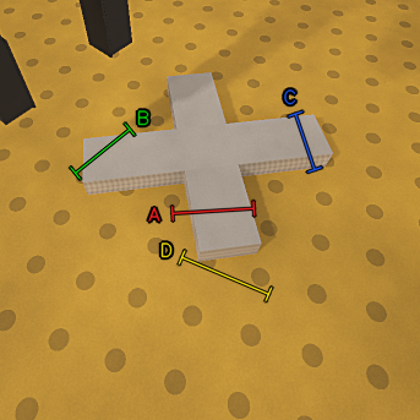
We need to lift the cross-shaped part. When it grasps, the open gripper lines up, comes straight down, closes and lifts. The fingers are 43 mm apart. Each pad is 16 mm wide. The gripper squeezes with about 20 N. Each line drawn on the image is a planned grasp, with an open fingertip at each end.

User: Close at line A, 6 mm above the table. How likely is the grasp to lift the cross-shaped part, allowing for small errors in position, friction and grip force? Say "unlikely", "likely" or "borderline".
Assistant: likely
